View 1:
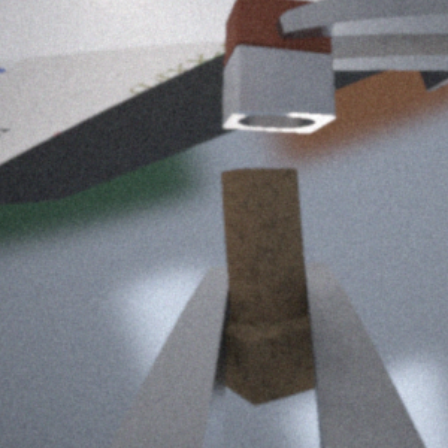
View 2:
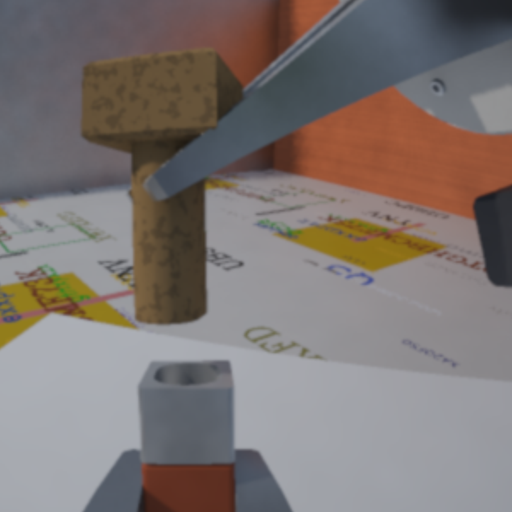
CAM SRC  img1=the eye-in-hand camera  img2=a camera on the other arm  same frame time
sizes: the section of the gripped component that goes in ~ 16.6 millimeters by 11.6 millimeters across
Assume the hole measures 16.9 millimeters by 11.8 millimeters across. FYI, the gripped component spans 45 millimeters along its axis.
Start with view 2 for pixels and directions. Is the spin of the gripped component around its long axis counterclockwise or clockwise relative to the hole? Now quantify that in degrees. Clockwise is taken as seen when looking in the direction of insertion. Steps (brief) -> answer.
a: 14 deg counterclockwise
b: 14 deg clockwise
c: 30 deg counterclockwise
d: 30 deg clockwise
Across its tip, its midline runs from (142, 314) to (202, 316)
Matched to the hole, that would run from (140, 315) to (203, 315)
So it's rolled about 14° clockwise
=> b

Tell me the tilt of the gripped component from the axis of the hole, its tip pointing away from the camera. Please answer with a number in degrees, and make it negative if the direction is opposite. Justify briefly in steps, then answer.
Tip at (171, 315)
30 mm back along its center line: (169, 150)
If it were straight, that would be at (169, 151)
The difference has a component of 1.8 px towards the camera
At about 1.04 px/mm, that's 1.8 / 1.04 = 1.7 mm
Its rear end leans asin(1.7 / 30) = 3° that way, so its tip points away from the camera
=> 3

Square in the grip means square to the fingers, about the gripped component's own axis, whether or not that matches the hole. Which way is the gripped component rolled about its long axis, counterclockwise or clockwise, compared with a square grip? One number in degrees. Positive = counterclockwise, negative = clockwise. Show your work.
Across its tip, its midline runs from (142, 314) to (202, 316)
Square in the fingers, that would run from (140, 317) to (202, 313)
So it's rolled about 32° clockwise
=> -32

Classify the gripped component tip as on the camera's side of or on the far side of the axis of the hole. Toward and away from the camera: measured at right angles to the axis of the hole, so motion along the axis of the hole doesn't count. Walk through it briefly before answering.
View 2: tip at (171, 315), hole at (188, 373)
View 1: tip at (259, 171), hole at (277, 122)
Let g be the gap along the axis, d the offset away from view 2's camera, and s the offset to the right in view 2
s ≈ -2.7 mm
In view 2 it looks 10.5 mm out along the axis: 0.97 g + 0.24 d = 10.5
In view 1 it looks -3.8 mm across the axis (right is positive): -0.98 d + 0.22 s = -3.8
Solving: g = 10.0 mm, d = 3.3 mm
=> far side

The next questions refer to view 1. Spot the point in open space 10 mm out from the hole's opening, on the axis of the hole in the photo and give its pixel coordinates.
(277, 169)

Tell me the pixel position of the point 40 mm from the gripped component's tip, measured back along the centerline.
(274, 358)

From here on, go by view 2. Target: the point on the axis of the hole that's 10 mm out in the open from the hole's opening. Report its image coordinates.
(186, 317)

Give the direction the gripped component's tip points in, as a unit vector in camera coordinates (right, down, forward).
[0.01, 1.00, 0.05]

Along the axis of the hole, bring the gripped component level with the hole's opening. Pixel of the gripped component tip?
(173, 369)

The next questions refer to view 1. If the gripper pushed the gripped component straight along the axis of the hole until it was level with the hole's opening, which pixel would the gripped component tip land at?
(259, 124)

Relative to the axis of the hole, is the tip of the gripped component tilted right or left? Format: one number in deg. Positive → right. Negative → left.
-3

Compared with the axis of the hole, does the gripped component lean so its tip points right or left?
left
